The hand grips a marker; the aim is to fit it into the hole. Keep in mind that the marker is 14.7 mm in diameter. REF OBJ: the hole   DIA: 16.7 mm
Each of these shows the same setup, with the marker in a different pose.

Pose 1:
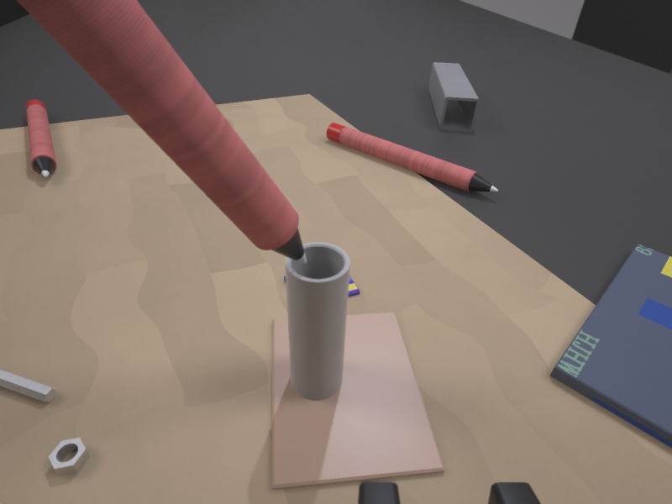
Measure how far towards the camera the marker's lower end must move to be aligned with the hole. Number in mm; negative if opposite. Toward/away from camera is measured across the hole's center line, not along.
-2.4
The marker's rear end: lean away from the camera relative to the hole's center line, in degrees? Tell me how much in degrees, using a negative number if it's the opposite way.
-17
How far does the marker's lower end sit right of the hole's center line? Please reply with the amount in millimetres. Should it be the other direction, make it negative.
-4.1

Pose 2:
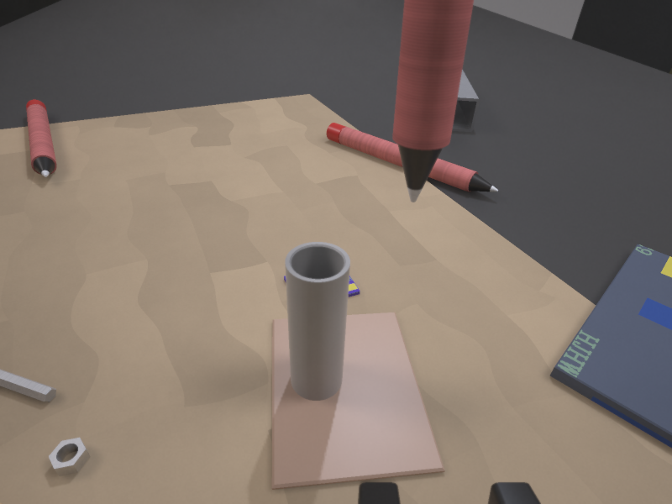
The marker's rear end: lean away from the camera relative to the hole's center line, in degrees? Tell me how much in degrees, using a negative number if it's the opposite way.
1
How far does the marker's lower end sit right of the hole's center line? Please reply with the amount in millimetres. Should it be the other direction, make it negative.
26.7

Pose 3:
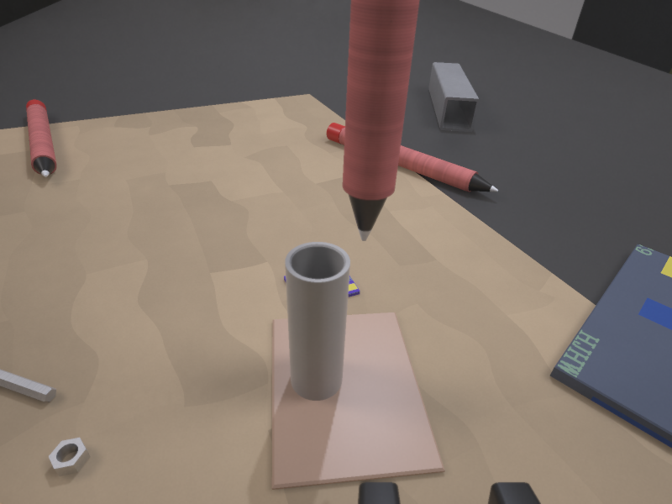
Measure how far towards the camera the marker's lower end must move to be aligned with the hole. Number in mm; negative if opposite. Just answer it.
1.3
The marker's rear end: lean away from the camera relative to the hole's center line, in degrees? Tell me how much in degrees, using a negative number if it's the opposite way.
0
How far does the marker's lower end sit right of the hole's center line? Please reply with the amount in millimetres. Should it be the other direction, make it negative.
13.9

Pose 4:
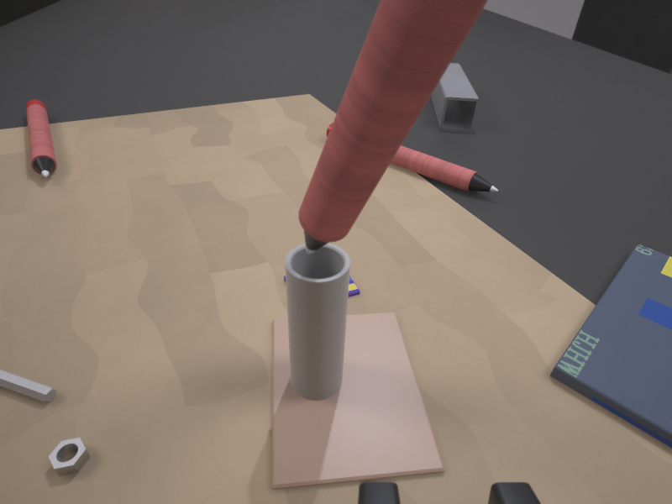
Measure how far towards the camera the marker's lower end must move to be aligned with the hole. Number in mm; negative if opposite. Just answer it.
-1.6
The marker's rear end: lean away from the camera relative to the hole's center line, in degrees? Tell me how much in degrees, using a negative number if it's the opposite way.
-23
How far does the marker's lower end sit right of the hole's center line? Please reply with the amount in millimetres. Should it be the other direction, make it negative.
-2.8

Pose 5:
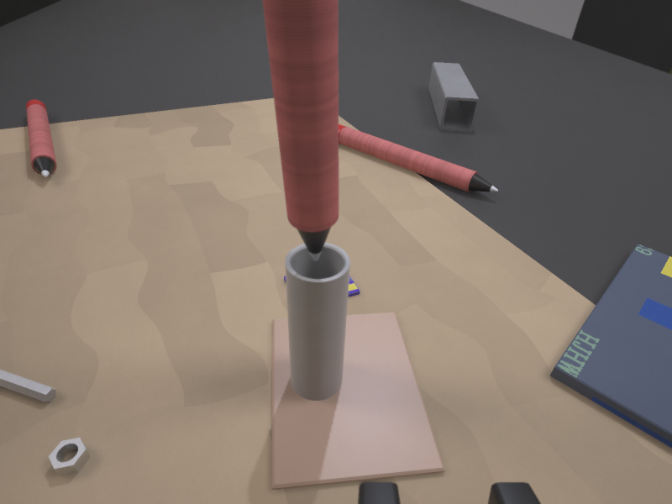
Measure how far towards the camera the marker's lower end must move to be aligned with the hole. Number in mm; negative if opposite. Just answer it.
0.4
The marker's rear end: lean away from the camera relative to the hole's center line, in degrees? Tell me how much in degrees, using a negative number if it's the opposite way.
-8
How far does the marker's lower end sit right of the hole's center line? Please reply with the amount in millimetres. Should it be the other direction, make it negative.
-0.6

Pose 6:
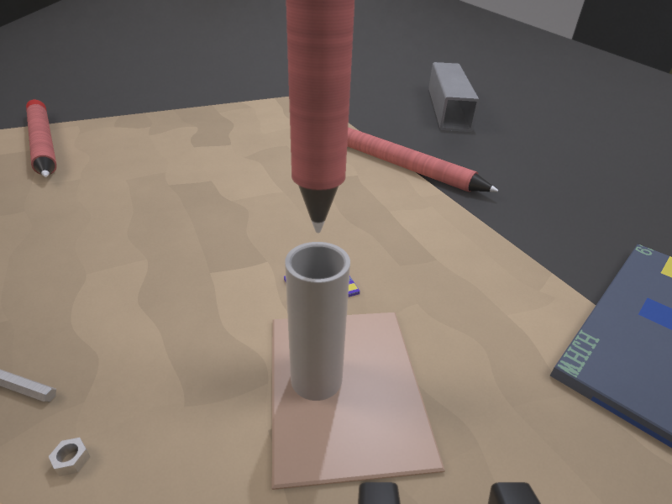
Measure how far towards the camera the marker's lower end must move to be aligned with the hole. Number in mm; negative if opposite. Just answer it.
0.0
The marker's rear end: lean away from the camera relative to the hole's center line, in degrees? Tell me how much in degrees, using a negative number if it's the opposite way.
0
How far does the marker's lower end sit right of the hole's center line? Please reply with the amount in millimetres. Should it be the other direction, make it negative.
0.0

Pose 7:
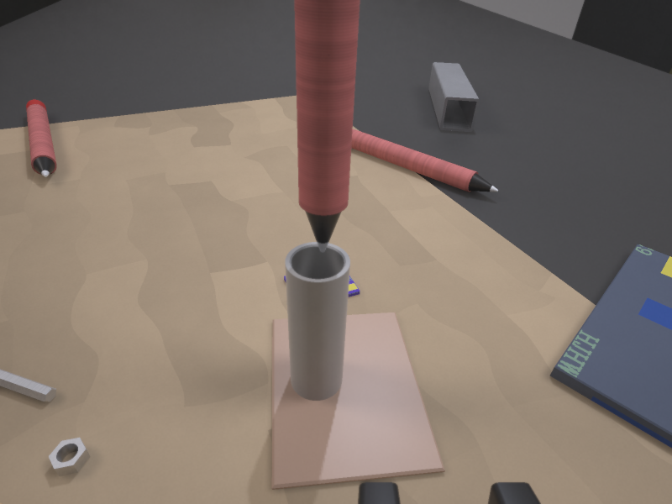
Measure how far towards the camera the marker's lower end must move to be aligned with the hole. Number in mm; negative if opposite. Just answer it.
4.9
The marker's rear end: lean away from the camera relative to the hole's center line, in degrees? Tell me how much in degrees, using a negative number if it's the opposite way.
0
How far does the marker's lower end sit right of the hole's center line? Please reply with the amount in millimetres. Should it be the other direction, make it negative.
1.5
